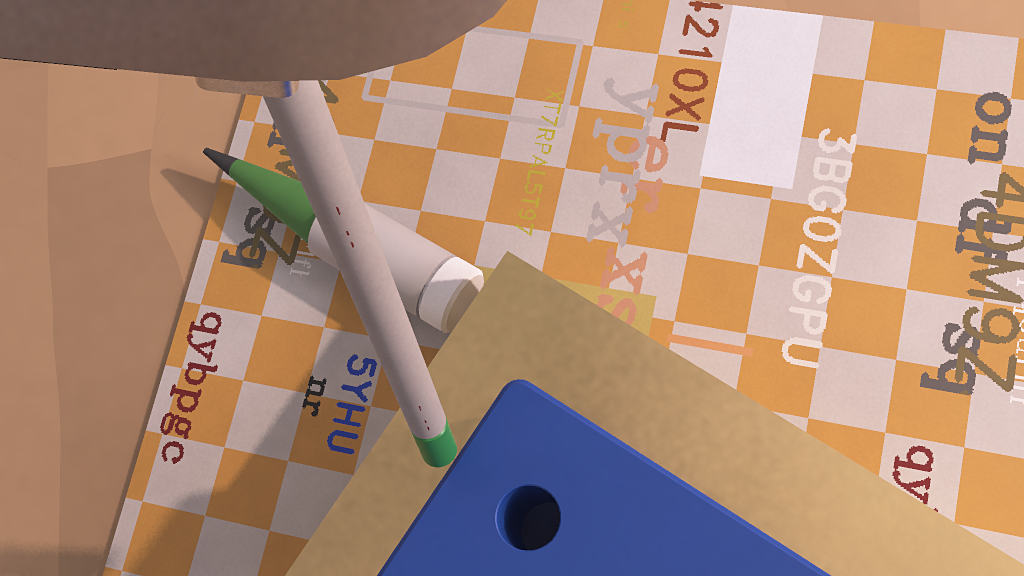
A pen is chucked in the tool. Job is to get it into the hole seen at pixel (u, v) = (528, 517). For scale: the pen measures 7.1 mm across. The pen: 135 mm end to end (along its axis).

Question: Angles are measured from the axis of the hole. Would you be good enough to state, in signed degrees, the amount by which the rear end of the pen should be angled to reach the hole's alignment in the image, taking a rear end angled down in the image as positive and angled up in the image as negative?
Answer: +16.6°
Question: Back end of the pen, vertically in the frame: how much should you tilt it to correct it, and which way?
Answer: 16.6°, down
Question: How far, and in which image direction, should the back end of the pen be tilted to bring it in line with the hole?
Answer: 2.0° to the left
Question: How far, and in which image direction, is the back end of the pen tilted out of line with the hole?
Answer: 2.0° to the right
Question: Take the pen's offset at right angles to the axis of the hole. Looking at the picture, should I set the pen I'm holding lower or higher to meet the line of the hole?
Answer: lower
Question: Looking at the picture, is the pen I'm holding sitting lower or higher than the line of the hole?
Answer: higher
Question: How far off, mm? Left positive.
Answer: 17.0 mm
